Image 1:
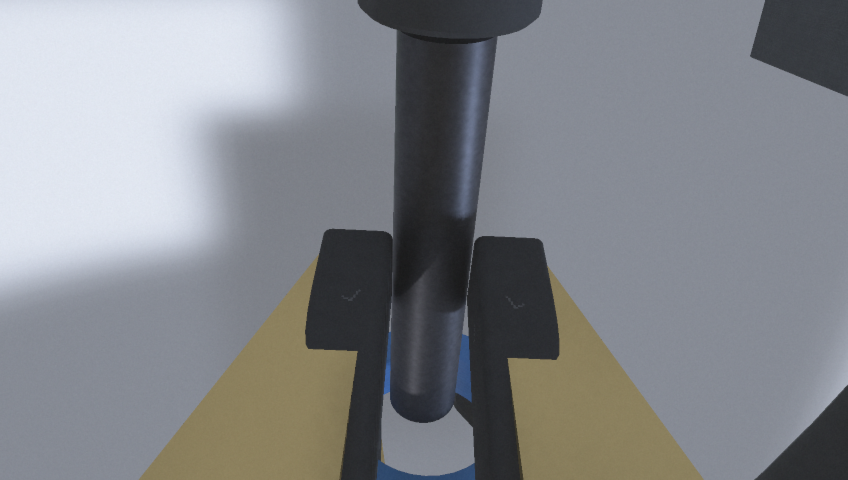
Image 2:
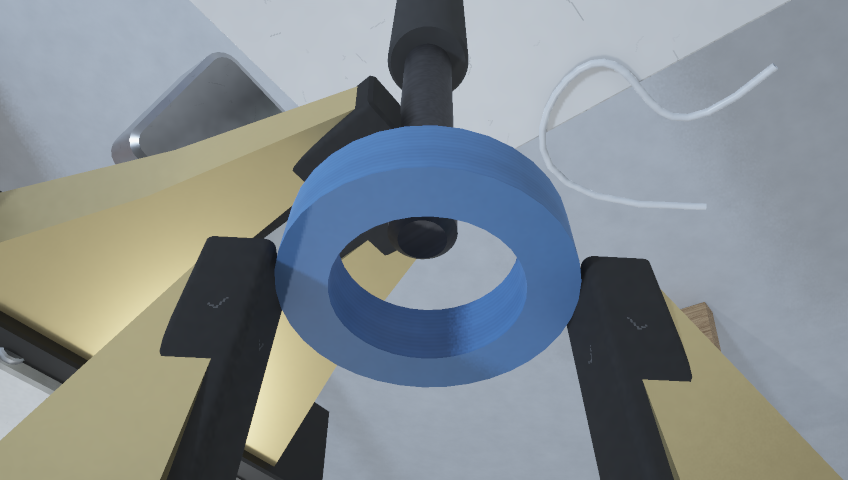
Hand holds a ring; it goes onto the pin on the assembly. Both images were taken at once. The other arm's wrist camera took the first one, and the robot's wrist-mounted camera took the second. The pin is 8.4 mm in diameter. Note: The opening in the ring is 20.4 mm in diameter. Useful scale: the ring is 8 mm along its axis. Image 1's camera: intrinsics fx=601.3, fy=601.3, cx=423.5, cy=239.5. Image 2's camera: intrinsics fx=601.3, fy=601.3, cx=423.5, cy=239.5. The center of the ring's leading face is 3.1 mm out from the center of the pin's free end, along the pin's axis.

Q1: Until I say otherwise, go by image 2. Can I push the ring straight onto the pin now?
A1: Yes. It's lined up and straight, so guide it straight on.
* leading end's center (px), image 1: (426, 407)
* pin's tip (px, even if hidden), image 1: (421, 402)
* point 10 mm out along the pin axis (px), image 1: (418, 447)
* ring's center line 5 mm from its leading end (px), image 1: (425, 430)
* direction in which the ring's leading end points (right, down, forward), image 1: [0.05, -0.80, -0.60]
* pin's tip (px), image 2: (422, 239)
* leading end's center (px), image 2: (428, 247)
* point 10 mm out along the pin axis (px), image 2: (420, 300)
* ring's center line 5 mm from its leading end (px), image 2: (427, 277)
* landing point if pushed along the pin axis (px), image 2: (428, 229)
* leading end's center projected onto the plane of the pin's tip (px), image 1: (427, 392)
